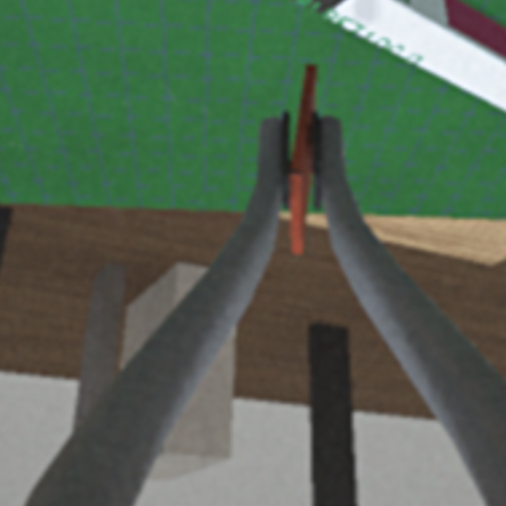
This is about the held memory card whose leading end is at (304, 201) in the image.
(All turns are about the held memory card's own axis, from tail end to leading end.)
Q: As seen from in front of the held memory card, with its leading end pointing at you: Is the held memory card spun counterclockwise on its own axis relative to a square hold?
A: Yes
